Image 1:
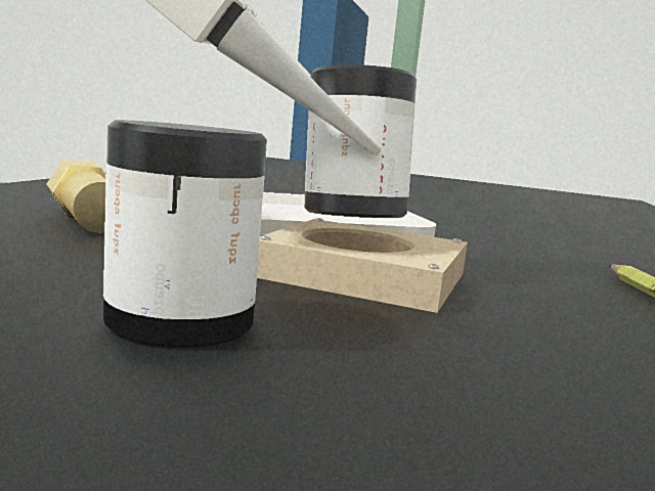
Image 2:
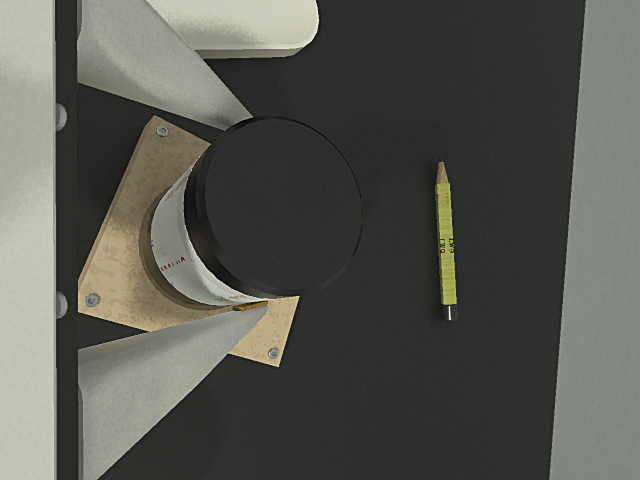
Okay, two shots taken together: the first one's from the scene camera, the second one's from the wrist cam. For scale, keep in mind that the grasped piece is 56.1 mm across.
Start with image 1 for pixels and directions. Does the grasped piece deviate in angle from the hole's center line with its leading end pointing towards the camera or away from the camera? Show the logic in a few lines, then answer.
If it were straight, the grasped piece would be seen about 82° from end-on
It's seen about 86° from end-on
Its back end leans 86 - 82 = 4° away from the camera, so its leading end points towards the camera
Final answer: Towards

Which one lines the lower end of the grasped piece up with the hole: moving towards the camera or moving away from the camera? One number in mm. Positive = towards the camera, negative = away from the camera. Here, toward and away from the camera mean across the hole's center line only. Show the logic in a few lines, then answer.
Image 1: leading end at [355, 214], hole at [357, 239]
Image 2: leading end at [213, 241], hole at [209, 243]
Let g be the gap along the axis, d the offset away from image 1's camera, and s the offset to the right in image 1
s ≈ -2.9 mm
In image 1 it looks 13.5 mm out along the axis: 0.98 g + 0.19 d = 13.5
In image 2 it looks -0.4 mm across the axis (down is positive): -0.96 d + 0.27 s = -0.4
Solving: g = 13.9 mm, d = -0.4 mm
Final answer: -0.4

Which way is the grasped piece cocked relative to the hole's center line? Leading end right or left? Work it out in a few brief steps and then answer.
Leading end at [355, 214]
50 mm back along its center line: [360, 120]
If it were straight, that would be at [365, 120]
The difference has a component of 4.6 px left
At about 1.88 px/mm, that's 4.6 / 1.88 = 2.4 mm
Its back end leans asin(2.4 / 50) = 3° that way, so its leading end points right
Final answer: Right
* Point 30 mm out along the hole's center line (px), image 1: [363, 185]
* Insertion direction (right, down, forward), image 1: [-0.10, 0.97, 0.21]
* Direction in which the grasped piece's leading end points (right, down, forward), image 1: [-0.05, 0.99, 0.13]
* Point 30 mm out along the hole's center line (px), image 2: [234, 238]
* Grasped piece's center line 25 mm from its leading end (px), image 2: [233, 231]
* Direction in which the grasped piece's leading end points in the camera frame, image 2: [-0.52, 0.17, 0.84]
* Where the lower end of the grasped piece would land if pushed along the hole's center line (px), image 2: [202, 243]
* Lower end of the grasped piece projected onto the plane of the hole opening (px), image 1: [352, 238]
